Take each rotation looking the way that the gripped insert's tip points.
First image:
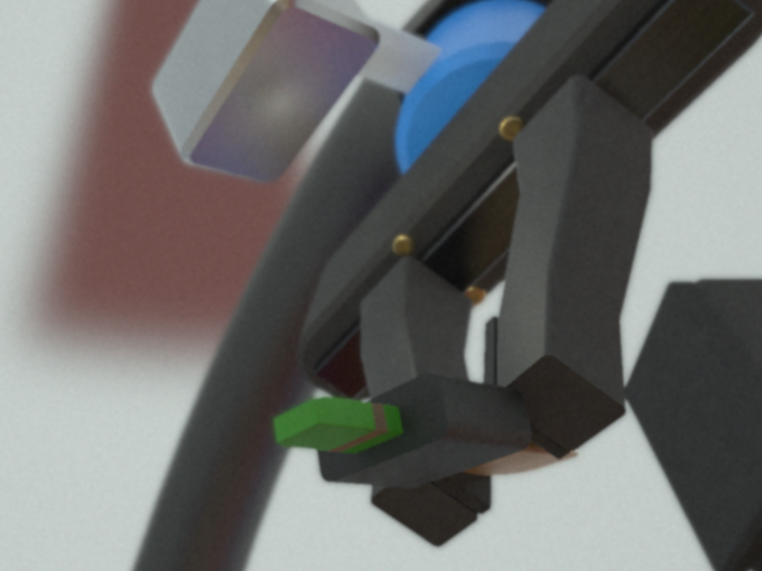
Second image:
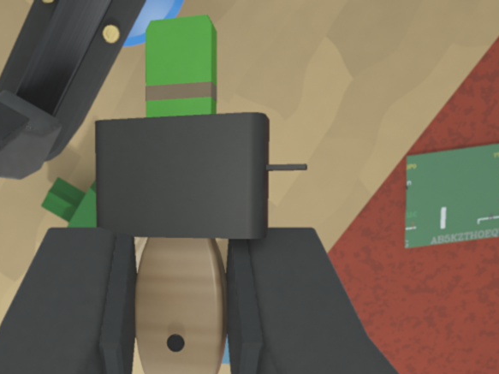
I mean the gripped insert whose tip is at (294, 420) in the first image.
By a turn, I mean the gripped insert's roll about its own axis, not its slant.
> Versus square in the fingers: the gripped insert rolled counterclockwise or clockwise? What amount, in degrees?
counterclockwise, 16 deg

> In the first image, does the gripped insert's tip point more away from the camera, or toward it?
toward

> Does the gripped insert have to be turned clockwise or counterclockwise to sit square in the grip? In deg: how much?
clockwise, 16 deg
